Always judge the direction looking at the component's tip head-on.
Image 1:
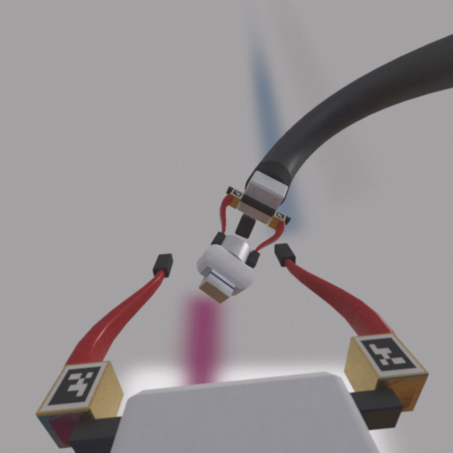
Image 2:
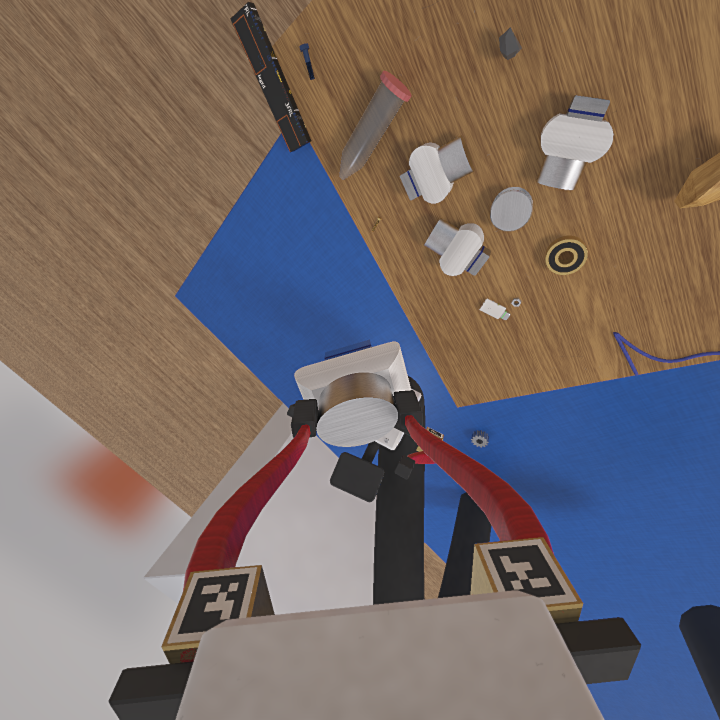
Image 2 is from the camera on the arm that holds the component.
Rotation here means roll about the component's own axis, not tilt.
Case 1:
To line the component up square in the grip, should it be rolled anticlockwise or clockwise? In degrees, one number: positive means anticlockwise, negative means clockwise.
12
